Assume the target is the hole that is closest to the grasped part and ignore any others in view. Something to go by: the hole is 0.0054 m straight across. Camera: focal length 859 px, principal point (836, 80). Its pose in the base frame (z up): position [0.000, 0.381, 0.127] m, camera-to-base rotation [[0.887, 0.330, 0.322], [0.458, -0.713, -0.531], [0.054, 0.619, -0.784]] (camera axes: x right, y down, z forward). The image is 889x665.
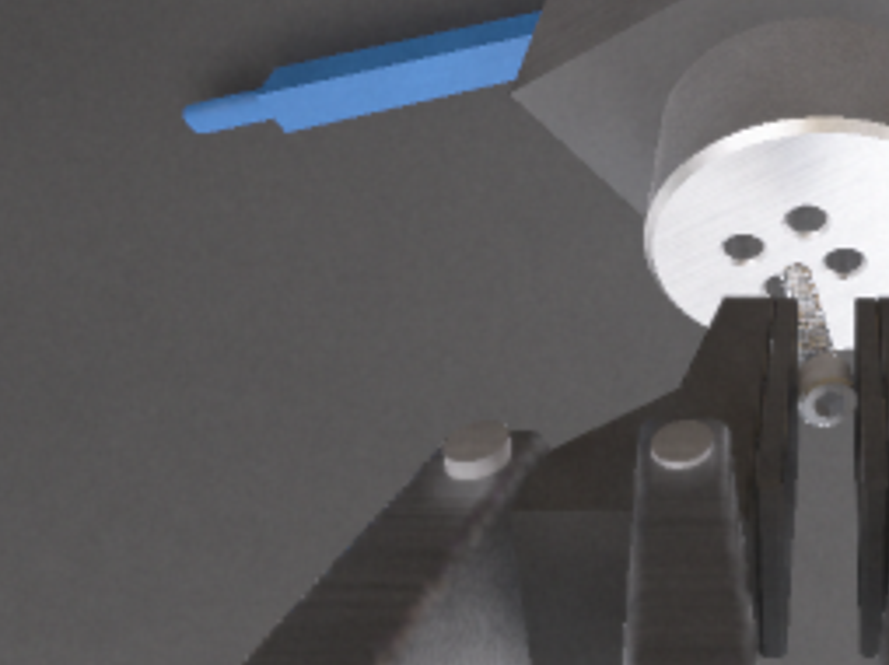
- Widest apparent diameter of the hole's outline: 41 px
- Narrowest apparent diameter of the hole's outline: 28 px
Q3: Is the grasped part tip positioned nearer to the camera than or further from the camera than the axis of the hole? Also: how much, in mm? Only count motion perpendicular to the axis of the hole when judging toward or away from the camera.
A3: 0.9 mm further
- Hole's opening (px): (806, 222)
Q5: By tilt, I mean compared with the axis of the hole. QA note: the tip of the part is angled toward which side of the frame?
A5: Left
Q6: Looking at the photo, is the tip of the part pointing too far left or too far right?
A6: It's pointing too far left.
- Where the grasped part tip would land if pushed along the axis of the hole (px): (795, 228)
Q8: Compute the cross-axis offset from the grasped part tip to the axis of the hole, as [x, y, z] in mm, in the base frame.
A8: [0.9, 1.5, 0.0]
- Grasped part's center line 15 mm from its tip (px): (817, 355)
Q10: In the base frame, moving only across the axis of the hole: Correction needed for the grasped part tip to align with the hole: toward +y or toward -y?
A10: +y
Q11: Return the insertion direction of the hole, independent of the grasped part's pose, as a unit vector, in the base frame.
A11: [0.00, 0.00, -1.00]
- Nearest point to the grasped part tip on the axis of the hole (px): (808, 269)
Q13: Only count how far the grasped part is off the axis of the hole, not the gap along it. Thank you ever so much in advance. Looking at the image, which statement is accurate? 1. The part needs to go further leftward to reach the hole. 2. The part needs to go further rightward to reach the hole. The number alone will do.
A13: 2
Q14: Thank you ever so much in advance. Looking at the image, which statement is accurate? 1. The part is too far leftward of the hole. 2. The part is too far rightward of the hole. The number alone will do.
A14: 1
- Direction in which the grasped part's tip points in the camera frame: [-0.19, -0.37, 0.91]
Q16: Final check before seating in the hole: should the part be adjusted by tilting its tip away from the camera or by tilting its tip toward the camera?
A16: It should be adjusted by tilting its tip 16° toward the camera.
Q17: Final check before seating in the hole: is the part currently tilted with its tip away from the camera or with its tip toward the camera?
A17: It is tilted with its tip 16° away from the camera.
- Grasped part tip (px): (796, 275)
